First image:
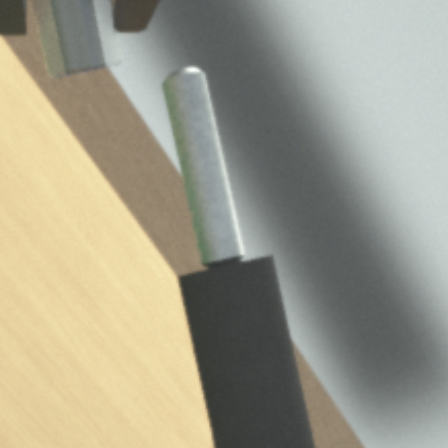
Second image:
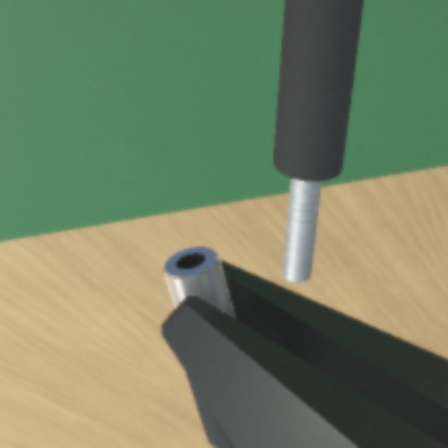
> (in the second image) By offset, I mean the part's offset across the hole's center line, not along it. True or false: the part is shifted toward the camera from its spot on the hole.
True
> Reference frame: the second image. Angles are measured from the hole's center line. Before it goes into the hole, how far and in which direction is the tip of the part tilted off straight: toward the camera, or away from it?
6° away from the camera
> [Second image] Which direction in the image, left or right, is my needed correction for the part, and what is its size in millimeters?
Left, 14 mm
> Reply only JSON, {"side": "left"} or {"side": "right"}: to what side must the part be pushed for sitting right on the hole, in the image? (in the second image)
{"side": "left"}
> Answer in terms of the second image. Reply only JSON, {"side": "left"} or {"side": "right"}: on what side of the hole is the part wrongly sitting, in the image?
{"side": "right"}
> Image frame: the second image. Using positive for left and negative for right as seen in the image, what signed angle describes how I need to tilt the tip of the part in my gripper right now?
-14°
